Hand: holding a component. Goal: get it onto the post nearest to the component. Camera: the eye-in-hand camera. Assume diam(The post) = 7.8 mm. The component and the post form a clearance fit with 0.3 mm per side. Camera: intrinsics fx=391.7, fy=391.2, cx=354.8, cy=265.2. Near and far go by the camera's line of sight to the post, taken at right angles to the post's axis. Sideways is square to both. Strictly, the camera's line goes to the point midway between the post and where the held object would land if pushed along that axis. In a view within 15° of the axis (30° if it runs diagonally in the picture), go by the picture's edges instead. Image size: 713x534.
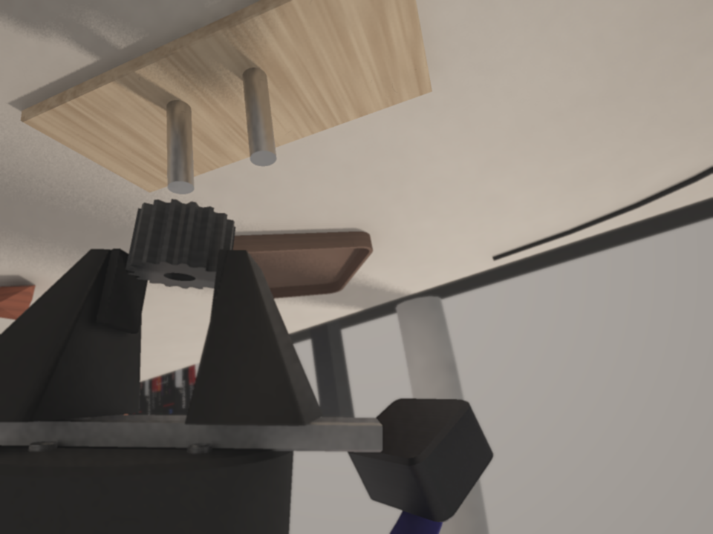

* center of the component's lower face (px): (188, 220)
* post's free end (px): (181, 187)
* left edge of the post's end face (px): (167, 187)
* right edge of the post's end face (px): (194, 188)
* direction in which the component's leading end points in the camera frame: [0.01, -0.95, 0.31]
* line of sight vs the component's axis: 67°
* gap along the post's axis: 14.1 mm
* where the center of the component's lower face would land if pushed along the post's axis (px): (187, 179)

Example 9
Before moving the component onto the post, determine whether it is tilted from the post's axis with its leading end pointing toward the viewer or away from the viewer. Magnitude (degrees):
4° toward

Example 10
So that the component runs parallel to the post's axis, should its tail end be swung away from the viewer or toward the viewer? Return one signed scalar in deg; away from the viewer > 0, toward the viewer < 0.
-4

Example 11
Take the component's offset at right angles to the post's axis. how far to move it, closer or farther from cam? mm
farther, 5.0 mm

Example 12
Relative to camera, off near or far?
Near

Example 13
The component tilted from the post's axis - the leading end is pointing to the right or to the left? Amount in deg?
9° right

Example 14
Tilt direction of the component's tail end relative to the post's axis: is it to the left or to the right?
left
